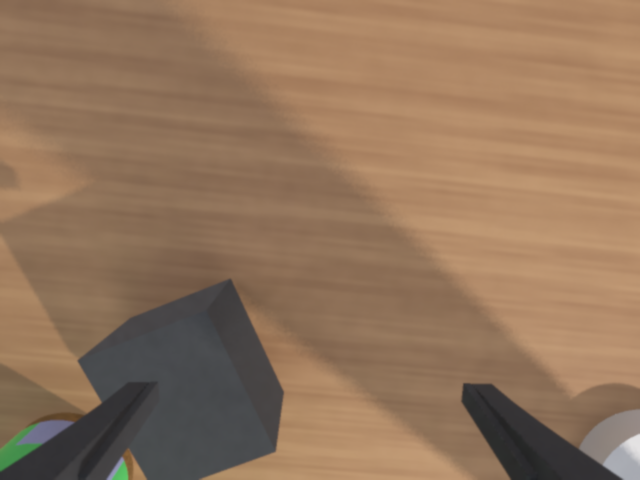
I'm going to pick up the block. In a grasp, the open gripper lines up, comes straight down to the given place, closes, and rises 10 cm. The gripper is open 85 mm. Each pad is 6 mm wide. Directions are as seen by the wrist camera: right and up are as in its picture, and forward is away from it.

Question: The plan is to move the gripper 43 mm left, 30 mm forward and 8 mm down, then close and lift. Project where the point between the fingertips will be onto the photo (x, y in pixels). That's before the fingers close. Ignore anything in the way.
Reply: (197, 378)

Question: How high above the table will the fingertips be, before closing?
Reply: 18 mm

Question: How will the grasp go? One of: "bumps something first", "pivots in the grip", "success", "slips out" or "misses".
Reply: success
